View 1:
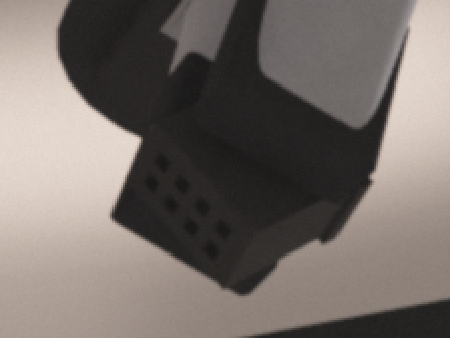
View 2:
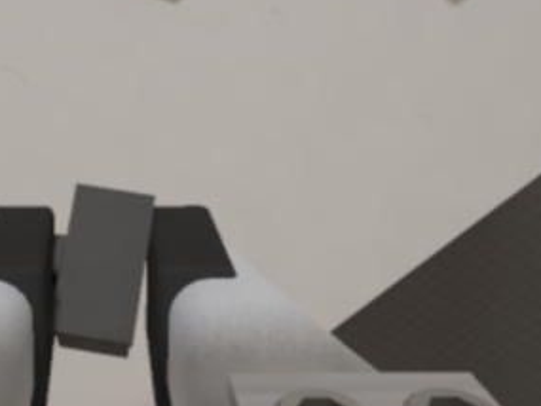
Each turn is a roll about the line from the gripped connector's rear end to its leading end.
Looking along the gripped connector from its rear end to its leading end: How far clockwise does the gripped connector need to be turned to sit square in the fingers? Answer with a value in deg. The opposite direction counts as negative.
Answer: -10
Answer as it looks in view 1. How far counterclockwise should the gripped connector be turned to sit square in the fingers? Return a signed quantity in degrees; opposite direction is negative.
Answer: -10
